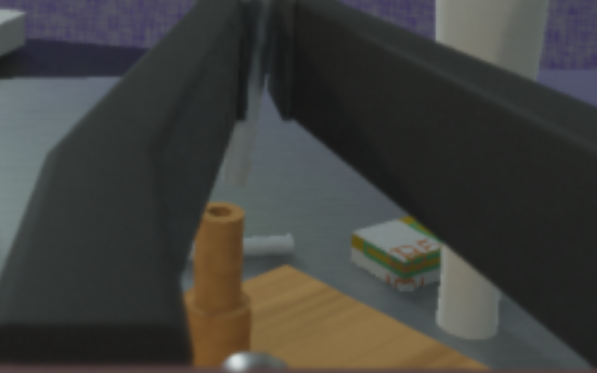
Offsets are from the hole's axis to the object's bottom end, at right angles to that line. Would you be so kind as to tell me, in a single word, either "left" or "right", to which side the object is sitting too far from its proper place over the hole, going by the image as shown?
right

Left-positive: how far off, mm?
-2.3 mm

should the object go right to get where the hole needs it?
no

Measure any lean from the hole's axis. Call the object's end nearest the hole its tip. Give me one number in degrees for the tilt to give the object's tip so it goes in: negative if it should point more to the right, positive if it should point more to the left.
-6.3°

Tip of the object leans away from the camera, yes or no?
Yes

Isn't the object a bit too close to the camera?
Yes

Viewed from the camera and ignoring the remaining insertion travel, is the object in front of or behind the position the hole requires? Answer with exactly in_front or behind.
in_front
